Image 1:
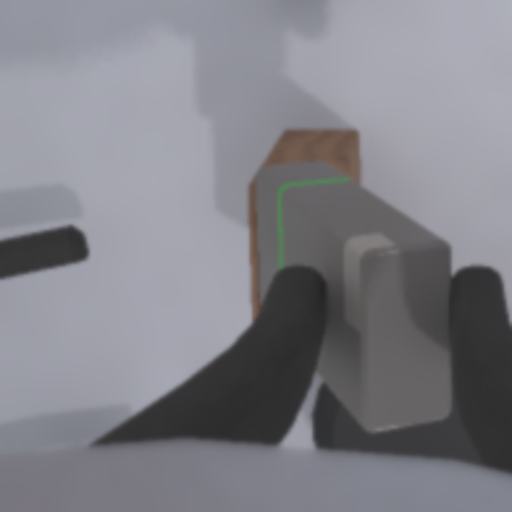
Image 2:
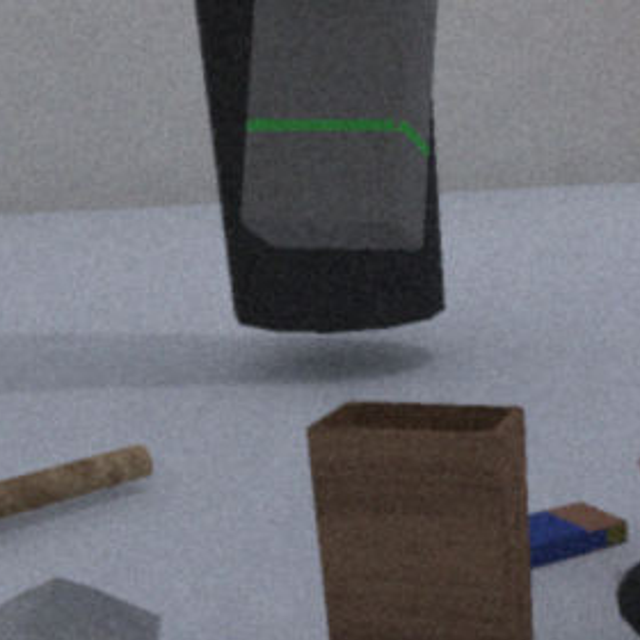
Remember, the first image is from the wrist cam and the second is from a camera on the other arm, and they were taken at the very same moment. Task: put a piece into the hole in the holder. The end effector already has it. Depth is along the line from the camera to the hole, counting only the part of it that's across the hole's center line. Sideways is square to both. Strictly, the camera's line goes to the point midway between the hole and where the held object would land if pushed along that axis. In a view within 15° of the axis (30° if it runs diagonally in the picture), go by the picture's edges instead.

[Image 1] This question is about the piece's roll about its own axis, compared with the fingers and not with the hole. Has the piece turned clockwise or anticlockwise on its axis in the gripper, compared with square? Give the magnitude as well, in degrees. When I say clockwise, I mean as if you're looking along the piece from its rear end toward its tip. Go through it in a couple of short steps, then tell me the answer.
Across its tip, its midline runs from (260, 238) to (325, 231)
Square in the fingers, that would run from (260, 238) to (325, 231)
So it's rolled about 0°
Answer: 0°
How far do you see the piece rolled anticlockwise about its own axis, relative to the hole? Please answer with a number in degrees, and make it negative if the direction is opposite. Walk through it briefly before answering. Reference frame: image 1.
Across its tip, its midline runs from (260, 238) to (325, 231)
Matched to the hole, that would run from (260, 238) to (325, 231)
So it's rolled about 0°
Answer: 0
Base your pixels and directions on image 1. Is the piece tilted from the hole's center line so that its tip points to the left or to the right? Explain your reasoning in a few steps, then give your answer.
Tip at (293, 234)
30 mm back along its center line: (359, 293)
If it were straight, that would be at (266, 298)
The difference has a component of 84.7 px to the right
At about 7.72 px/mm, that's 84.7 / 7.72 = 11.0 mm
Its rear end leans asin(11.0 / 30) = 22° that way, so its tip points to the left
Answer: left
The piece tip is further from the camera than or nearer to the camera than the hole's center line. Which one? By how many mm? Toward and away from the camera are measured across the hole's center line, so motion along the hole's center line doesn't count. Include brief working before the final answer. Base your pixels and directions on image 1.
Image 1: tip at (293, 234), hole at (296, 258)
Image 2: tip at (332, 238), hole at (417, 416)
Let g be the gap along the axis, d the offset away from image 1's camera, and s the offset to the right in image 1
s ≈ -2.0 mm
In image 1 it looks -3.2 mm out along the axis: 0.31 g + 0.95 d + 0.01 s = -3.2
In image 2 it looks 25.0 mm out along the axis: 0.97 g - 0.16 d + 0.18 s = 25.0
Solving: g = 24.3 mm, d = -11.3 mm
Answer: nearer, 11.3 mm
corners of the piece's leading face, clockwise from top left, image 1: (258, 169), (324, 163), (326, 297), (262, 305)
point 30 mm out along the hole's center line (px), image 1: (274, 317)
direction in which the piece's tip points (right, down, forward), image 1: [-0.39, -0.20, 0.90]
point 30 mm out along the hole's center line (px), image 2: (401, 196)
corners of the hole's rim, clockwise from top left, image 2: (314, 426), (351, 401), (515, 407), (490, 432)
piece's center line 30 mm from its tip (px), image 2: (346, 21)
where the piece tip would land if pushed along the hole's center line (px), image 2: (349, 409)
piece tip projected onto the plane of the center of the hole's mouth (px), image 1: (309, 196)
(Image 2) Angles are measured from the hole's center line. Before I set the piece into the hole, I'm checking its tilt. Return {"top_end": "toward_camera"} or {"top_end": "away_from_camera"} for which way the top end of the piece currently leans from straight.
{"top_end": "away_from_camera"}
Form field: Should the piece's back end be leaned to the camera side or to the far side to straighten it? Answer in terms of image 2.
The back end should be leaned 22° to the camera side.
